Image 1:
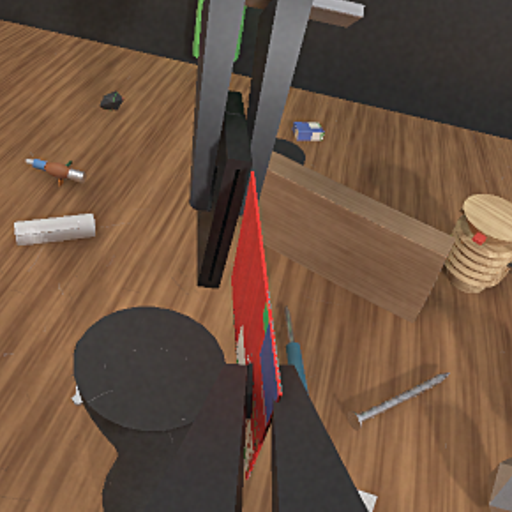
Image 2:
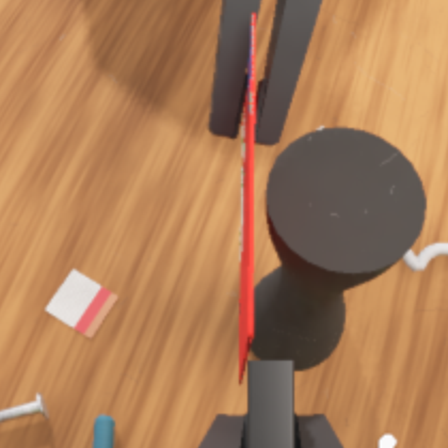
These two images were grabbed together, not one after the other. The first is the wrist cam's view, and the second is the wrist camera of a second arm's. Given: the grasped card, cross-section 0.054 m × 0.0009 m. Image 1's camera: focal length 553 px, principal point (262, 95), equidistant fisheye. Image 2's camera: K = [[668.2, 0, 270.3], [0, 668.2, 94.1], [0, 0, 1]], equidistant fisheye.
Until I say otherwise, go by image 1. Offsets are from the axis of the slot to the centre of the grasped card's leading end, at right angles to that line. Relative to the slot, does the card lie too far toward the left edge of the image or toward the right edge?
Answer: It lies too far toward the right edge.

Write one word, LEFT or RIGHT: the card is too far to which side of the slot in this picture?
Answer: RIGHT

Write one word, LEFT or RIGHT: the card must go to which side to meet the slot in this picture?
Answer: LEFT

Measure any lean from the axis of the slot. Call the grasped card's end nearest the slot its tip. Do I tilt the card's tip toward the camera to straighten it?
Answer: No.

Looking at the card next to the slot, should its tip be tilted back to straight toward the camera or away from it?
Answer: Its tip should be tilted back away from the camera.

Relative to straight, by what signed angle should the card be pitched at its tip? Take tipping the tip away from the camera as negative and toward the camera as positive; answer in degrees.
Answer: -4°

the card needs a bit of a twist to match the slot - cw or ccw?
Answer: cw

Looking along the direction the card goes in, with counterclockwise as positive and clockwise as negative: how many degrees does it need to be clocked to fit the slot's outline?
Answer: -5°

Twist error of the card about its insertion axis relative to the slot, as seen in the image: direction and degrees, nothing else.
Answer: counterclockwise 5°

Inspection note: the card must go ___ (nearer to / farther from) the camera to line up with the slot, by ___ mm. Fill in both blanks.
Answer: Farther from, 2 mm

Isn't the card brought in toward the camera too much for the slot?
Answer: Yes

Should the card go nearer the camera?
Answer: No

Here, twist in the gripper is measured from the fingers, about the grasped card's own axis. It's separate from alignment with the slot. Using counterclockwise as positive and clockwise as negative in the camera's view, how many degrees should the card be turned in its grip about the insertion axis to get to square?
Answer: +9°
